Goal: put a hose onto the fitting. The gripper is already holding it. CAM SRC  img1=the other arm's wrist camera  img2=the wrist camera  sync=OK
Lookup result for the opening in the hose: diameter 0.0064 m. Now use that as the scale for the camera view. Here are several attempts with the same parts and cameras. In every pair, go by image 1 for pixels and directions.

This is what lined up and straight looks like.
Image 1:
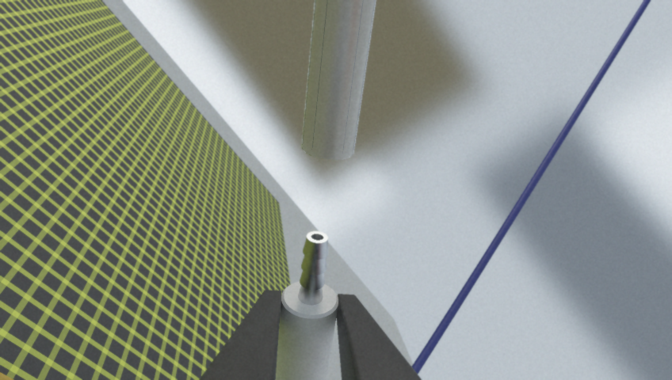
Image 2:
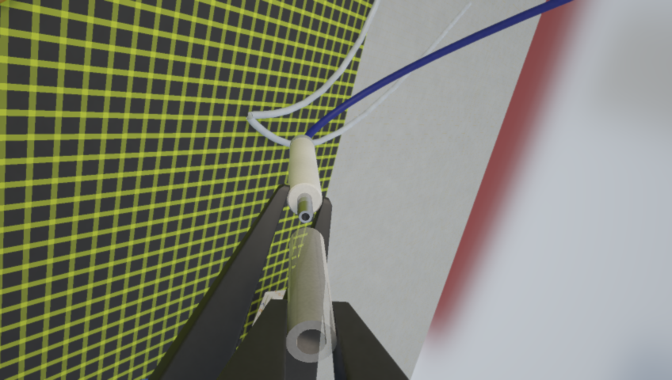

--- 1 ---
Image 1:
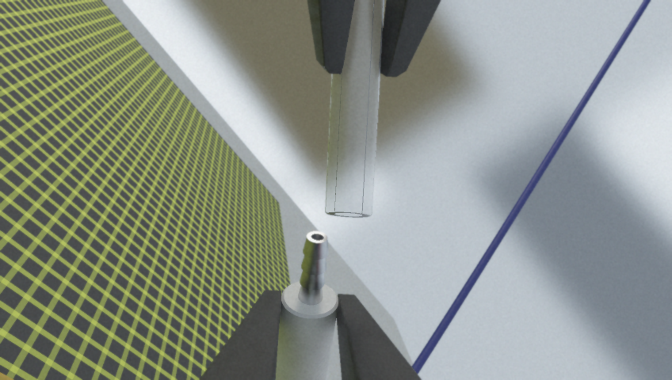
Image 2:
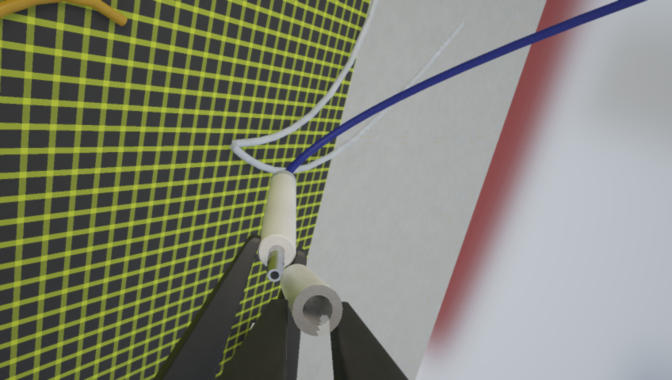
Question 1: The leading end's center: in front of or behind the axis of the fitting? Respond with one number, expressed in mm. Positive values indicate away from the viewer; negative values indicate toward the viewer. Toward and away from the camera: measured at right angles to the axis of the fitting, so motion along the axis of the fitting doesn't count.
3.6
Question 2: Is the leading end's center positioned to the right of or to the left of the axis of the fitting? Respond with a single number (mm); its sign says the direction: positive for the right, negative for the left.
6.3
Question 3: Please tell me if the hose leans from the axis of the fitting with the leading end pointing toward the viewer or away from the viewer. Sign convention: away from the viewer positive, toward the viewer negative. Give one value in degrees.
-22
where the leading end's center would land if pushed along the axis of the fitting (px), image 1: [345, 232]
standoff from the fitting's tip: 4.8 mm

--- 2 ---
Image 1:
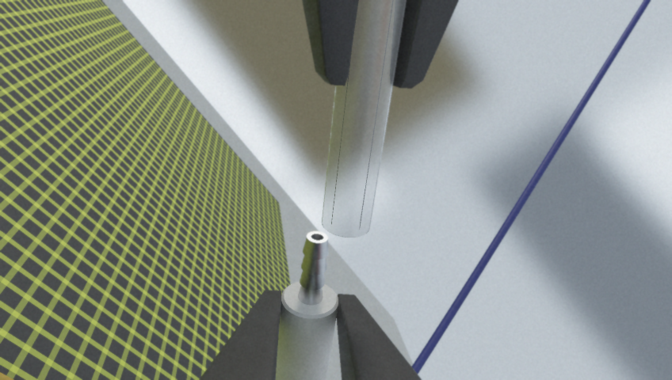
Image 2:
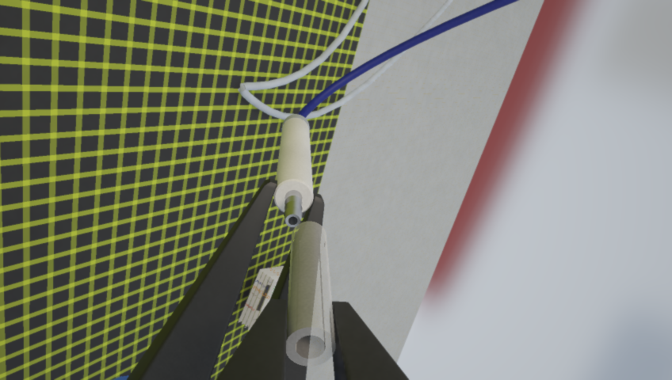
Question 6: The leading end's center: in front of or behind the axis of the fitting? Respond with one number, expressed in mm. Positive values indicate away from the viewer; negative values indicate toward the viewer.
-0.5
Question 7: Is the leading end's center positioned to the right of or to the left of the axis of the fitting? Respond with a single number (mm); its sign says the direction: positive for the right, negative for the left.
5.9
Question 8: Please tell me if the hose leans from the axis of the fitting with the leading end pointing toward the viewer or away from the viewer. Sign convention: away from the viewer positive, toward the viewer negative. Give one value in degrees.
0
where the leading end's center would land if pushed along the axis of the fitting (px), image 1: [343, 241]
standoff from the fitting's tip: 4.3 mm

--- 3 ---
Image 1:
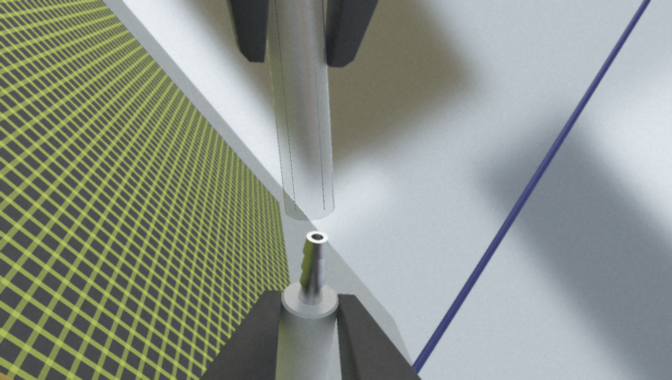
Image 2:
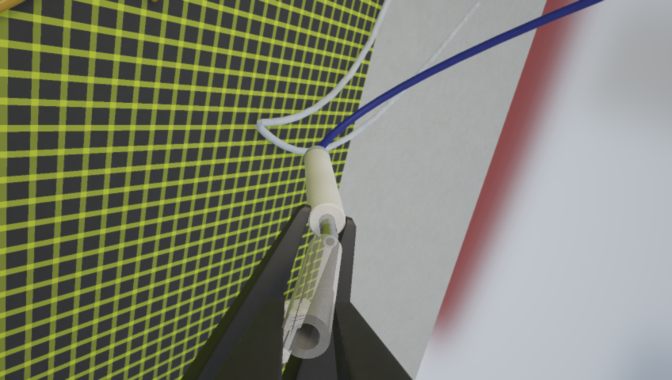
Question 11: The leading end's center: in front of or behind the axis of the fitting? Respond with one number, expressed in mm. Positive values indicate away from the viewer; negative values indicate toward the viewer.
-0.2
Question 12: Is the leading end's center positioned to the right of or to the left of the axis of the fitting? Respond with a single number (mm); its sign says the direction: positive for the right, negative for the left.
-2.3
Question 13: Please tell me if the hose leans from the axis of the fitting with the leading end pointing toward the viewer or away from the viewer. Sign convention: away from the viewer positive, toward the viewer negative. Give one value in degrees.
-1
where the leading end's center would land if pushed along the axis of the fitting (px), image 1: [307, 236]
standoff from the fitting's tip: 6.9 mm
